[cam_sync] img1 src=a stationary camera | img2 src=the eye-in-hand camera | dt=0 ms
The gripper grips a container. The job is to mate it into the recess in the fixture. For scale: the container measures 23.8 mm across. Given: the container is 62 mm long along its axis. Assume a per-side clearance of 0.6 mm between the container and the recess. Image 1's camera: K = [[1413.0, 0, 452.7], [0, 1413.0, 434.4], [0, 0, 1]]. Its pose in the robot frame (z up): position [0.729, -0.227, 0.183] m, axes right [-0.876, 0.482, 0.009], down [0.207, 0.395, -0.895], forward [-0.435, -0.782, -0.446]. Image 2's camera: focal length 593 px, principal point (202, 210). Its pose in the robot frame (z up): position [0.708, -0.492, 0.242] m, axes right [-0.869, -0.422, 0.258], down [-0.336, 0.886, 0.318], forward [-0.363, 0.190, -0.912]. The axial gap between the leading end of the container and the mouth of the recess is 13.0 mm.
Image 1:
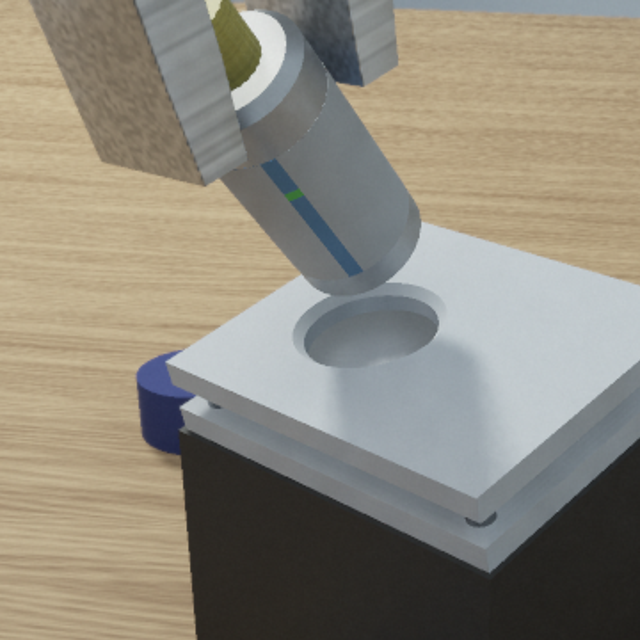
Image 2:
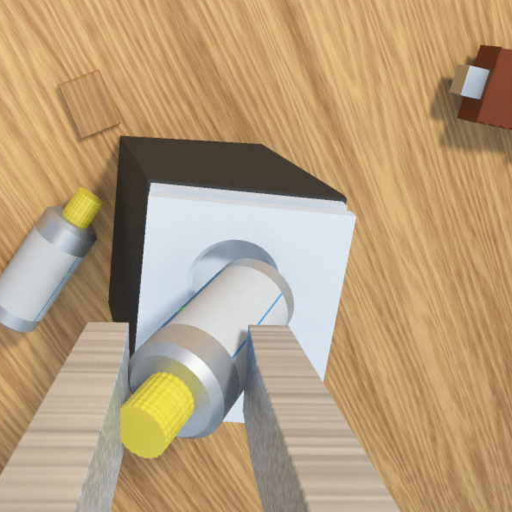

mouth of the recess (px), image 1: (369, 323)
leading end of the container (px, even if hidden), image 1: (363, 244)
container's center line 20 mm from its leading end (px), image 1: (314, 179)
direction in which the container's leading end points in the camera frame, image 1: [0.36, 0.43, 0.83]
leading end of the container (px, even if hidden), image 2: (255, 294)
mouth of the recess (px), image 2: (233, 283)
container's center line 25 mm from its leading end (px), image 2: (218, 338)
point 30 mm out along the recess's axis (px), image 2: (243, 333)
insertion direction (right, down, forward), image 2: [-0.03, -0.30, 0.95]
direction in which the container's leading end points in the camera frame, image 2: [0.44, -0.31, 0.84]
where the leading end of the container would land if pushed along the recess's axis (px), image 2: (250, 275)
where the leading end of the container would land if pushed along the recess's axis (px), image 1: (376, 306)
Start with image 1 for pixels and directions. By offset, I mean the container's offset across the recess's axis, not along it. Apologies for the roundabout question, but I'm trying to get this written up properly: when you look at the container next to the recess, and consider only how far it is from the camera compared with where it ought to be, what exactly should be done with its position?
Move it closer to the camera
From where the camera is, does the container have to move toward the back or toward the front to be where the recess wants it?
front
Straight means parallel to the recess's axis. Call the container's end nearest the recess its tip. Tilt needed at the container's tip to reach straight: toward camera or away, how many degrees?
Toward, 22.9°
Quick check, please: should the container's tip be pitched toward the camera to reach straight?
Yes
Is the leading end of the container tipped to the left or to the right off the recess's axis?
right
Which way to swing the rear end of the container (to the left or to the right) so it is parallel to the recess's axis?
right
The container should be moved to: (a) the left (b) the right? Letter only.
a
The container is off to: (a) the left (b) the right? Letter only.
b
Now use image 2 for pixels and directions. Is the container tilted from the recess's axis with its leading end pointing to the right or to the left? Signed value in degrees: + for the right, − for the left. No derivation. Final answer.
28.1
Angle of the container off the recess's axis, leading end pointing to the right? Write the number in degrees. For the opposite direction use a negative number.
28.1
